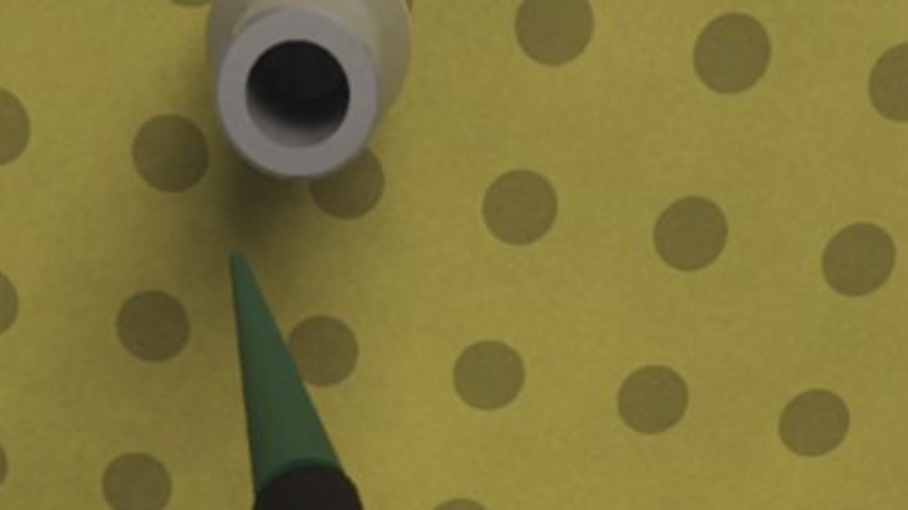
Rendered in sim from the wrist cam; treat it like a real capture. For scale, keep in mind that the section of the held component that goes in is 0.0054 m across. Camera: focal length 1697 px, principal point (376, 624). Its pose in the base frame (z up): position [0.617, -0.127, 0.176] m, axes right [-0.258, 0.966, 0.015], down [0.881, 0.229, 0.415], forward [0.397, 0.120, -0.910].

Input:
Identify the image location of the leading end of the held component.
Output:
(236, 258)
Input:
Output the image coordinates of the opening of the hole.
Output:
(297, 94)
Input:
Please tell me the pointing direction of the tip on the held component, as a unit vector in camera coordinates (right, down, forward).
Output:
[-0.21, -0.69, 0.70]
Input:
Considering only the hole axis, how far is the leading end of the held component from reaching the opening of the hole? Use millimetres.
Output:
Hard to tell from nearly end-on: roughly 0 to 12 mm. A side view would settle it.
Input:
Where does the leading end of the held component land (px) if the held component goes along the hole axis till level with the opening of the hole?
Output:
(238, 253)
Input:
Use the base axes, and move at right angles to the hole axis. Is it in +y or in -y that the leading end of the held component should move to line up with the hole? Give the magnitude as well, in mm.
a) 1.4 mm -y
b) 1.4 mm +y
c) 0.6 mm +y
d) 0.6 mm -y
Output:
b
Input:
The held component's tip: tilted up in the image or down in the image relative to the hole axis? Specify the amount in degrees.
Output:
Up, 19.7 degrees
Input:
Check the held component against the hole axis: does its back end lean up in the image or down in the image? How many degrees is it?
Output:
Down, 19.7 degrees
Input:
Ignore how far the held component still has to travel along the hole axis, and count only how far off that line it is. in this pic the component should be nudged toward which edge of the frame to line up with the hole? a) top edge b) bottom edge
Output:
a
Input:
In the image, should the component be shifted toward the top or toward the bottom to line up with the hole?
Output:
Toward the top
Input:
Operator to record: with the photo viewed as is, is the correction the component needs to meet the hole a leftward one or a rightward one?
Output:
Rightward
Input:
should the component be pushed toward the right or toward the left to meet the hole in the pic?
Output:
toward the right
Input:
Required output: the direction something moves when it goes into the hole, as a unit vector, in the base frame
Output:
[0.00, 0.00, -1.00]
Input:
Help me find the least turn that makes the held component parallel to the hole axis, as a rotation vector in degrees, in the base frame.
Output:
[16, -16, 0]
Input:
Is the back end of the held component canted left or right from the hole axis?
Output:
Right
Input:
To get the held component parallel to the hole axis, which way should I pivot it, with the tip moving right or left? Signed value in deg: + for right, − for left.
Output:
11.1
